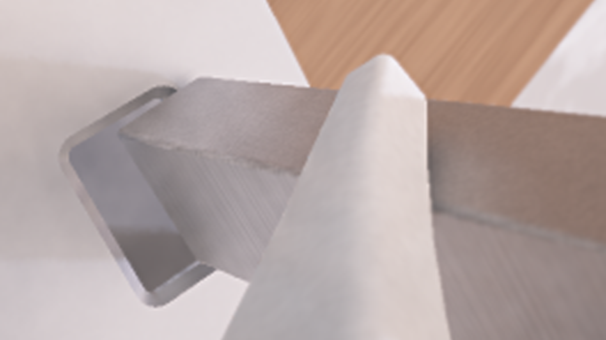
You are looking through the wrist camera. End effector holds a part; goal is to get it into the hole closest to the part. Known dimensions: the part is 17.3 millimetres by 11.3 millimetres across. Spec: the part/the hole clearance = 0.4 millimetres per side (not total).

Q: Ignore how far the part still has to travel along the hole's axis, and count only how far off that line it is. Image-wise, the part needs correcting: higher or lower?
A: Lower

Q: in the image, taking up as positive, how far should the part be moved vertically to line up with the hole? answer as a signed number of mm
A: -3.5 mm

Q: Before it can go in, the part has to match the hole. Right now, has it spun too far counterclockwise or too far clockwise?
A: counterclockwise

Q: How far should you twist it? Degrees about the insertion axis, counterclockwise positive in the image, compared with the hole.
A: -3

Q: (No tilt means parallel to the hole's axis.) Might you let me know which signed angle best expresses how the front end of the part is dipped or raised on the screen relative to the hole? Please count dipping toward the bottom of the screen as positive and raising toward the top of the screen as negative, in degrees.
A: -3°

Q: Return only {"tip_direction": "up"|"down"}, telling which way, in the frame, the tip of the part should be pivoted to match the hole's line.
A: {"tip_direction": "down"}

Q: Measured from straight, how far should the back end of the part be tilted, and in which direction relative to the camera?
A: 2°, away from the camera

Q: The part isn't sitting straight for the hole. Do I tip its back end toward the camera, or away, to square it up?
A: Away

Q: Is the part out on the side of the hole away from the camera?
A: Yes

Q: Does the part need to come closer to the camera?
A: Yes.

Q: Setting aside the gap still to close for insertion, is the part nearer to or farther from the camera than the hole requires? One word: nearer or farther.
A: farther

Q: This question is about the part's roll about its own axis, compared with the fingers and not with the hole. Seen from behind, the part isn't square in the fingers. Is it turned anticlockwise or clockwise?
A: clockwise
